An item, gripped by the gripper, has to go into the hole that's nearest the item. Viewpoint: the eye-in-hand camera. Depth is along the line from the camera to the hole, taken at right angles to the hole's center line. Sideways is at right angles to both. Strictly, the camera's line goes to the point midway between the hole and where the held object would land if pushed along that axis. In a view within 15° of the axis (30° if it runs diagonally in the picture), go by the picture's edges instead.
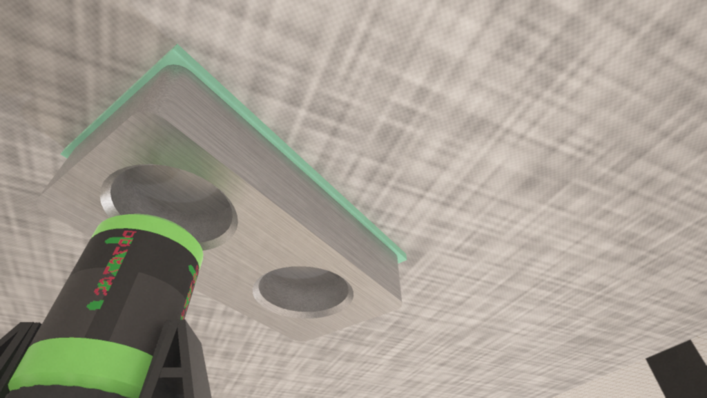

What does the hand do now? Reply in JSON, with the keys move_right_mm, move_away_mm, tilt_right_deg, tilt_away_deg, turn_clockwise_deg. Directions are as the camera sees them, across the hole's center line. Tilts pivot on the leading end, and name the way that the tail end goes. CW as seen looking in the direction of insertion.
{"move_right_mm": 1.5, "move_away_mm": -2.7, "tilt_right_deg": 0, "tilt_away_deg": 0, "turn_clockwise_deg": 0}
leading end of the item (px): (153, 242)
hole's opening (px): (171, 213)
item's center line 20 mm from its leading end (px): (126, 305)
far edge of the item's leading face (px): (144, 263)
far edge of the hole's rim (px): (158, 243)
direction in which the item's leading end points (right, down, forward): [-0.01, -0.72, 0.69]
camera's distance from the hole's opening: 13.3 cm
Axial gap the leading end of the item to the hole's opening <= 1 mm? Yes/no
no
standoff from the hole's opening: 10.0 mm
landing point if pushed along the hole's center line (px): (164, 216)
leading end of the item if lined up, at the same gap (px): (160, 239)
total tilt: 0°
